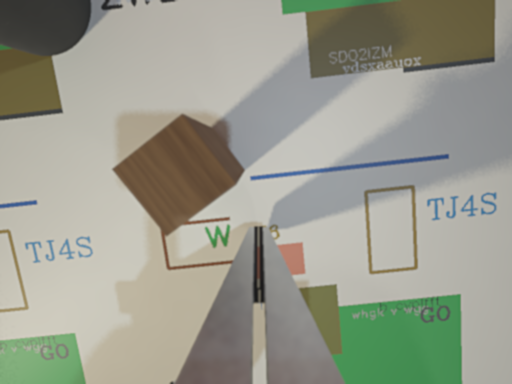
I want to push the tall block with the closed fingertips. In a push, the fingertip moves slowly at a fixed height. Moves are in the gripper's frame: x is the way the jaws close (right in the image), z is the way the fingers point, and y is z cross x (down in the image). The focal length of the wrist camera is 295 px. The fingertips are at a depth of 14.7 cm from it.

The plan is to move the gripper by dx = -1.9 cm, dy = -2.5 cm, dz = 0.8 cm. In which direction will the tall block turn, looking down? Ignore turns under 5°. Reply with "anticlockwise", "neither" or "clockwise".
neither

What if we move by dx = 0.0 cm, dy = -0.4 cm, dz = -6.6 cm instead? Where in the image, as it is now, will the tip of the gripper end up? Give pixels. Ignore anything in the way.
(259, 352)
